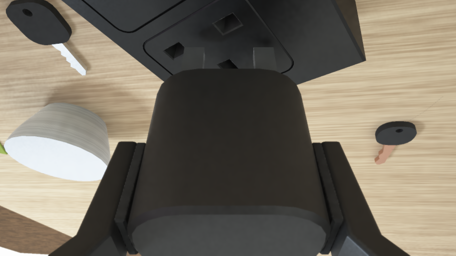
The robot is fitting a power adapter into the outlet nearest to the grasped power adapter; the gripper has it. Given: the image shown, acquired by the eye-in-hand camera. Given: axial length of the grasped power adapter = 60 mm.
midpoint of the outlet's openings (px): [218, 56]
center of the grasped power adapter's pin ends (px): [228, 74]
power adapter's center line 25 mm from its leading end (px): [228, 128]
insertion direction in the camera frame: [0.09, -0.84, 0.54]
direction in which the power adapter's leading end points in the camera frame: [0.00, -0.73, 0.68]
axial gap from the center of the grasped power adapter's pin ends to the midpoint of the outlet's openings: 4.5 mm
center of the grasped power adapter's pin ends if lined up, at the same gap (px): [216, 66]
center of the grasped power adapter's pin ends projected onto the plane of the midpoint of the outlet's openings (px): [230, 65]
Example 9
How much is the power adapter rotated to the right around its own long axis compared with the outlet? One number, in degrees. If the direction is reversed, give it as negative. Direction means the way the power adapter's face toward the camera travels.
35.6
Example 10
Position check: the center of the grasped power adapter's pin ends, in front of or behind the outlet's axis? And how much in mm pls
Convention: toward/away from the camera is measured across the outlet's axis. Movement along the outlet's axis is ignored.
3.3 mm behind
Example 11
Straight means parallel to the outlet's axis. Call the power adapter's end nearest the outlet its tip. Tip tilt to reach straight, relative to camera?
10.6° toward the camera.
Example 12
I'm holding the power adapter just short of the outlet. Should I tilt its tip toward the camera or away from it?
Toward the camera.
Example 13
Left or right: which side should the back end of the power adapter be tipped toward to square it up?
Left
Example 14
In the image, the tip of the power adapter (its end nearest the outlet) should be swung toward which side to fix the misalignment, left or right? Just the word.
right
